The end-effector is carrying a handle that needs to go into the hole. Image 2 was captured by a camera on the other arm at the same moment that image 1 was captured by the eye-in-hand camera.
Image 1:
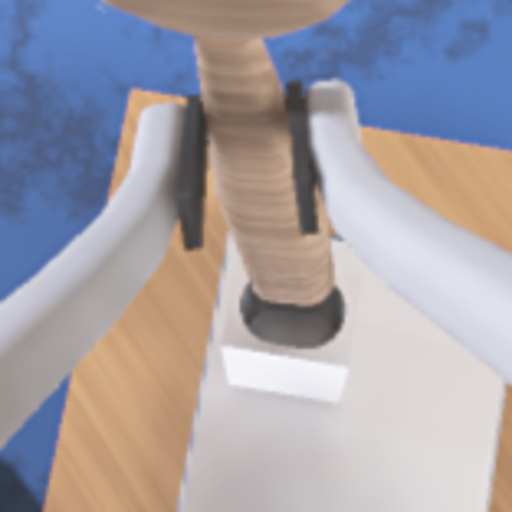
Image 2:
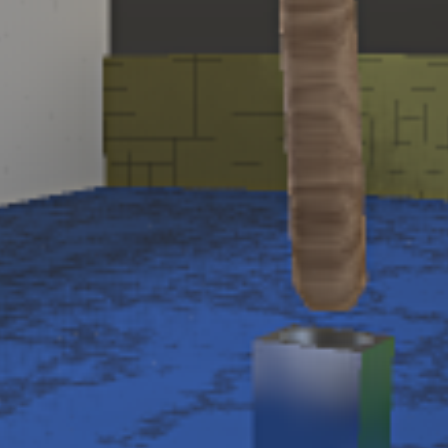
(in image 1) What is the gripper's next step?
Tilt the handle's top 4 deg right and 2 deg down in the image, pivoting on its lower end. Twist it 4 deg clockwise, as seen from its top. Move the handle 3.3 mm down in the image. Then slide it straight in.
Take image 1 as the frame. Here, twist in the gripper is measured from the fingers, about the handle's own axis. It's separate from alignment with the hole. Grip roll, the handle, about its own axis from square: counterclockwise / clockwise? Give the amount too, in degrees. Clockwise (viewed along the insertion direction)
Clockwise, 13 deg
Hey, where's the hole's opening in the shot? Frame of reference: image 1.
(292, 307)
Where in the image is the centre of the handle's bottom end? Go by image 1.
(293, 280)
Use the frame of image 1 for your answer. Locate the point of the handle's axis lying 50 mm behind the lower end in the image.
(267, 183)
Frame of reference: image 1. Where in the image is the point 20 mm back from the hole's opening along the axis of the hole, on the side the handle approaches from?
(293, 282)
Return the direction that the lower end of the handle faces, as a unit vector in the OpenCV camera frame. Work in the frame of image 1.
[0.09, 0.31, 0.95]
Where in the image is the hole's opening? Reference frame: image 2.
(325, 337)
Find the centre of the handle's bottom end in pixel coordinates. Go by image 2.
(330, 308)
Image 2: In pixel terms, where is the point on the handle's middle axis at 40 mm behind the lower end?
(320, 66)
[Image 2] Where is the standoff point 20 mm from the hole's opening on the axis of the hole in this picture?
(327, 215)
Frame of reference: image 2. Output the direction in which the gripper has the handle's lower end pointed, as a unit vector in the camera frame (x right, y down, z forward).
[0.05, 0.96, 0.29]
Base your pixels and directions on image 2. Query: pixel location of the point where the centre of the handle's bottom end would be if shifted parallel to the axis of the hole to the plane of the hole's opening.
(330, 333)
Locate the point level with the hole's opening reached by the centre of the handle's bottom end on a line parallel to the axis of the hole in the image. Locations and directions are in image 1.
(293, 286)
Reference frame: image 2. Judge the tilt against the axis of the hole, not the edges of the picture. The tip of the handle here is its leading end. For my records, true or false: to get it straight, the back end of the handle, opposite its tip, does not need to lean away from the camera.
True
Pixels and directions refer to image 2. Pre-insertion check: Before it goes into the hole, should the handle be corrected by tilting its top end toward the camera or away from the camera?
Its top end should be tilted 3° toward the camera.
